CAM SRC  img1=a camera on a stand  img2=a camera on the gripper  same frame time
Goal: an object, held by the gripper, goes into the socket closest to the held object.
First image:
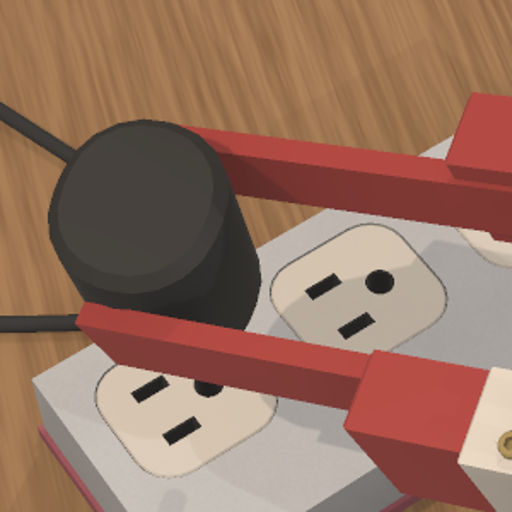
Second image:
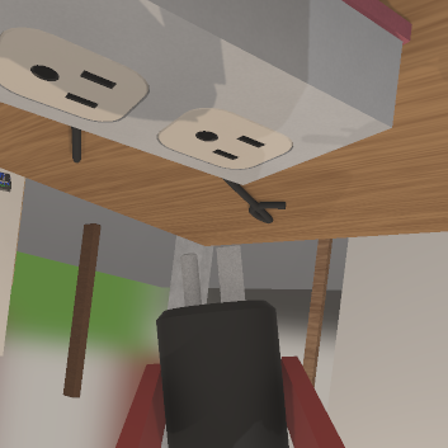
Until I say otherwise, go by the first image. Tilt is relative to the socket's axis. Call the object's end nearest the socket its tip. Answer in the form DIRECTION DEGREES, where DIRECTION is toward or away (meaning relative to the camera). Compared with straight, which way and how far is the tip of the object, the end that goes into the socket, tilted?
away 10.3

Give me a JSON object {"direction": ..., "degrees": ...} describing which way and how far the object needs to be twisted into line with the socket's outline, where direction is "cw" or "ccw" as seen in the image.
{"direction": "cw", "degrees": 34.4}

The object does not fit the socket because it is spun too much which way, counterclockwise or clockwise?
counterclockwise

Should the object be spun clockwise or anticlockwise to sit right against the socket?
clockwise

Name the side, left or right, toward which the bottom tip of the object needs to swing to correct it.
left

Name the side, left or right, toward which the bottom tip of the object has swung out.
right

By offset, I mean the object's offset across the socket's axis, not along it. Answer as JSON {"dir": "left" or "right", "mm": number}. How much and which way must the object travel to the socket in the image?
{"dir": "left", "mm": 4}

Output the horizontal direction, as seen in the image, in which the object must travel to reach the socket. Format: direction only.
left

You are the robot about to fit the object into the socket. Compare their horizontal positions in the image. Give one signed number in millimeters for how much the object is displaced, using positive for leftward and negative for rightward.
-4 mm

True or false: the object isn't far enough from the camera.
True

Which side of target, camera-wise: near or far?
Near.
